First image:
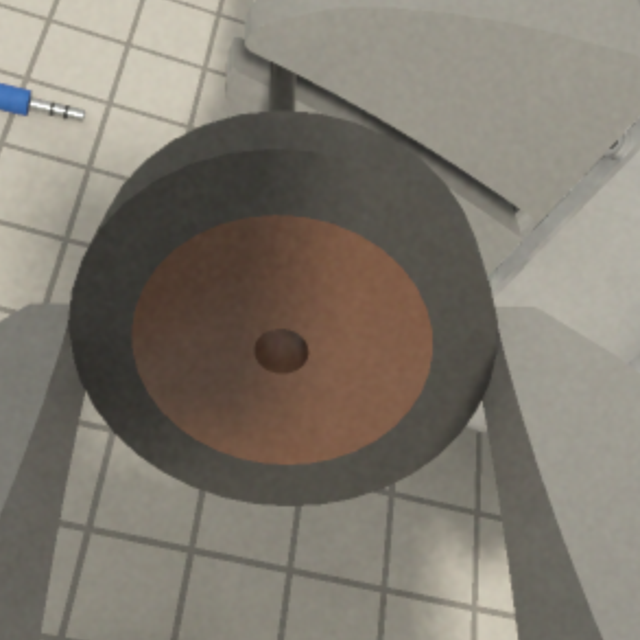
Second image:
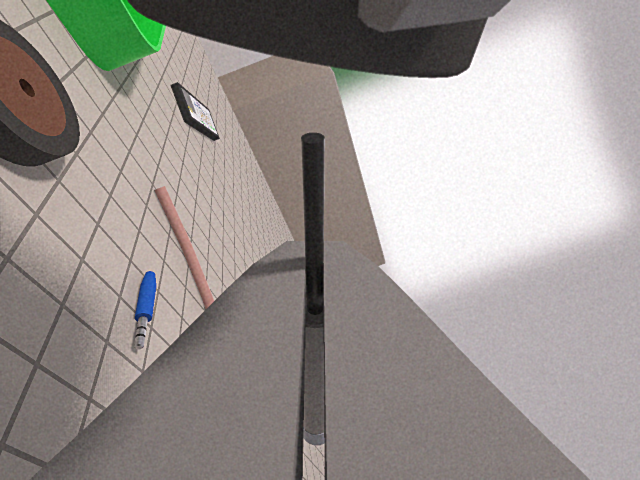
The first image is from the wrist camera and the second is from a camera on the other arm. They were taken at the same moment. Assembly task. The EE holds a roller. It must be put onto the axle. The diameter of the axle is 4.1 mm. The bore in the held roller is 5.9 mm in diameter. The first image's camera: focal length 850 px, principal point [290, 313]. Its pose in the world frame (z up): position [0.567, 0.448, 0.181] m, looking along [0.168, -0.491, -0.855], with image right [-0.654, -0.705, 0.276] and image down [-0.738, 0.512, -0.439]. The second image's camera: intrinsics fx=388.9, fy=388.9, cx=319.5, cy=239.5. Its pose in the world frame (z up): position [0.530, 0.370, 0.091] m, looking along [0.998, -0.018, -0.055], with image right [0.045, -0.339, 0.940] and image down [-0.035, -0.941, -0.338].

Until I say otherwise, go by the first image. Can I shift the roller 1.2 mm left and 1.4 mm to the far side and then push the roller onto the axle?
No. That move goes the wrong way. Swing the roller's rear end 2 degrees right and 13 degrees to the far side, pivoting on its leading end. Move the roller 1.2 mm left and 1.4 mm to the near side. Then push it straight on.
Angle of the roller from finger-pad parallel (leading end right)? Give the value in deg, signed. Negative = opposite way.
2
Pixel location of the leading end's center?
[286, 296]
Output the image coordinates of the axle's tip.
[279, 199]
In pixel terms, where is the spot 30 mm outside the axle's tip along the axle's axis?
[274, 373]
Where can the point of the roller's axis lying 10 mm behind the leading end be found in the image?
[282, 344]
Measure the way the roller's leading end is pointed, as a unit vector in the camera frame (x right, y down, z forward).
[0.04, -0.54, 0.84]
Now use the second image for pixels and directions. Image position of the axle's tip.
[312, 137]
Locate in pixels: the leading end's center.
[306, 34]
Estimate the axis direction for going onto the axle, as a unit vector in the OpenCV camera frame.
[0.00, 0.75, 0.66]
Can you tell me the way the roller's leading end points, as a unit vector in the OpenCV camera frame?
[-0.18, 0.82, 0.55]
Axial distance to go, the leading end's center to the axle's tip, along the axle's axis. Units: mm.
16.7 mm
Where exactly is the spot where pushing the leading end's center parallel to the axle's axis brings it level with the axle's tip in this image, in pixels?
[308, 142]
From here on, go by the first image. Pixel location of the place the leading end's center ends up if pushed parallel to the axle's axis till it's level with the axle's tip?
[287, 207]
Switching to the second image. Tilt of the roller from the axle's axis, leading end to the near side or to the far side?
near side
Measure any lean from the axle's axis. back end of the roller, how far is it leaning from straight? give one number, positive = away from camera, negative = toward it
+8°
